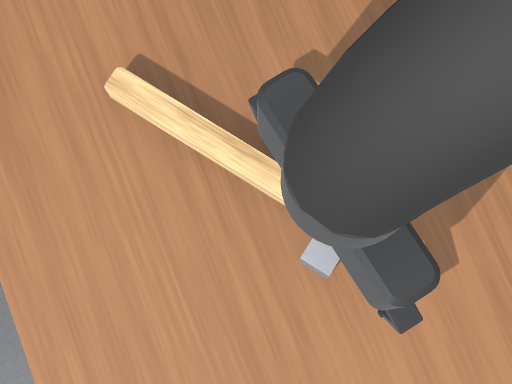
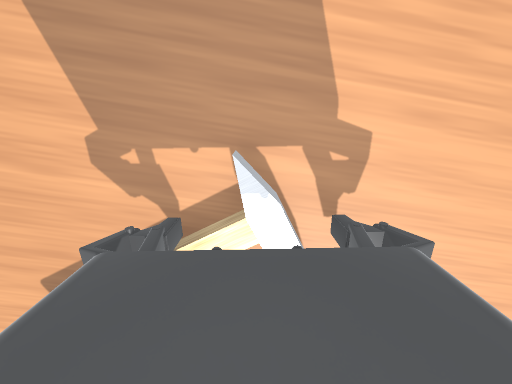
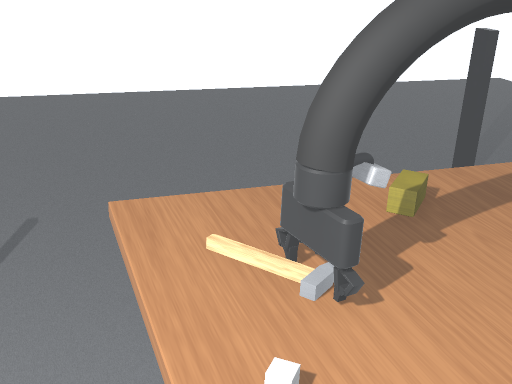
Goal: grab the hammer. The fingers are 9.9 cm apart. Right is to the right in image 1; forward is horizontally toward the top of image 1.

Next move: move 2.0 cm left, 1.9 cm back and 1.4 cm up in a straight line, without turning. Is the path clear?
No
